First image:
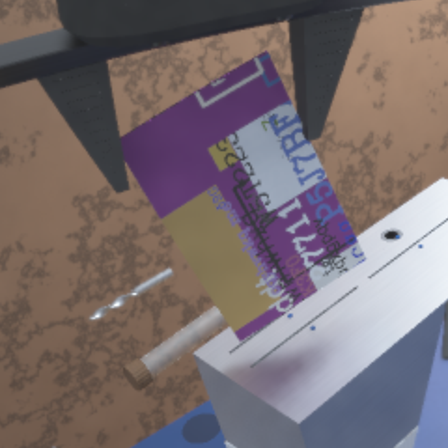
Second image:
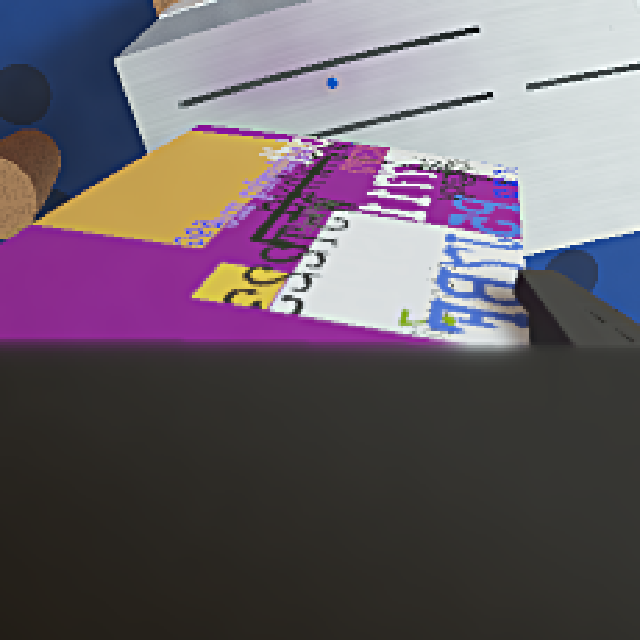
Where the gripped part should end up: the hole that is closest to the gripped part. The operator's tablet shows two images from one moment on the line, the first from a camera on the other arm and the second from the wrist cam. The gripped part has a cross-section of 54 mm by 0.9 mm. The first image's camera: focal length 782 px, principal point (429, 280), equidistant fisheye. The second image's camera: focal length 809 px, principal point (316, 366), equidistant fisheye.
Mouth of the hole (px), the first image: (306, 325)
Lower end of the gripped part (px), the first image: (303, 300)
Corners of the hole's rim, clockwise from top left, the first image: (252, 364), (354, 287), (357, 288), (254, 366)
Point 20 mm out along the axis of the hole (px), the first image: (296, 281)
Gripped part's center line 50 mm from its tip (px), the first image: (241, 188)
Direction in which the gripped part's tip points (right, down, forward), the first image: [0.31, 0.73, 0.61]
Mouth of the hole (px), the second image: (344, 129)
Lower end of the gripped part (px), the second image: (354, 145)
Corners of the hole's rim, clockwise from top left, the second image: (204, 163), (486, 92), (487, 99), (206, 169)
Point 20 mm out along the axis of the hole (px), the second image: (350, 165)
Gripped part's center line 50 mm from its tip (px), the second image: (276, 241)
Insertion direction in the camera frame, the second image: [-0.01, -0.55, 0.83]
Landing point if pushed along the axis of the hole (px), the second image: (351, 127)
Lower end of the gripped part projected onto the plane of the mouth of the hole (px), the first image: (308, 323)

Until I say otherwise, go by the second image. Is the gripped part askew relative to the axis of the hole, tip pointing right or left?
Right

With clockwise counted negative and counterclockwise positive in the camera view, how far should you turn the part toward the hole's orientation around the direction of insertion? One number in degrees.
+20°

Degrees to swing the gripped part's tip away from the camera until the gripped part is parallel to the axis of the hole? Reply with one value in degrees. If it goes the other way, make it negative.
-7

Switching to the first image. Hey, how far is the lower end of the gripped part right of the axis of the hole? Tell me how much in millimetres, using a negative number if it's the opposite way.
0.9

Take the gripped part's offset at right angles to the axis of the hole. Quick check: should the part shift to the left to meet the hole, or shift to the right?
It should shift to the left.

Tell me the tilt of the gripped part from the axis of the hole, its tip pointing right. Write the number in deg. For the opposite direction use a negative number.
14

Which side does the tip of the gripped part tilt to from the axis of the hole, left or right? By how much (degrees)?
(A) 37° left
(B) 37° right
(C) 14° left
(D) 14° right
D
